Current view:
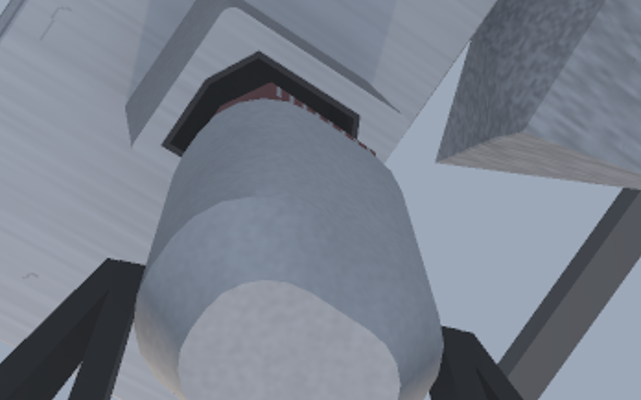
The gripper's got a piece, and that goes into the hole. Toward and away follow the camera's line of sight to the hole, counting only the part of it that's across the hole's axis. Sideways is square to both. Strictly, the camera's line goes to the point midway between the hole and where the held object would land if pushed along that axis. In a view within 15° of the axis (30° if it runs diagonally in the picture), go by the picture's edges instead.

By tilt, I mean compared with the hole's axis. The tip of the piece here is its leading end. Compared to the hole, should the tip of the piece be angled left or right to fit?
Left.
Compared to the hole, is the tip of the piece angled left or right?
Right.
